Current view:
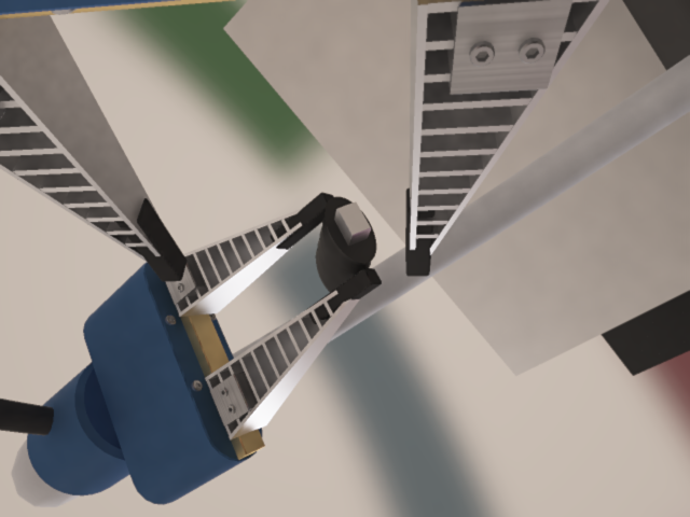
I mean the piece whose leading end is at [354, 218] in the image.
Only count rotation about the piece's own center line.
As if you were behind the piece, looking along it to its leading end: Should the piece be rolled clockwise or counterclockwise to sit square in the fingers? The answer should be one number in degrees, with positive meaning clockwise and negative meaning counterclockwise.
1
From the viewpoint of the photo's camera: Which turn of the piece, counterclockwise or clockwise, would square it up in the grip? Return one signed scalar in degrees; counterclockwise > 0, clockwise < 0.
1
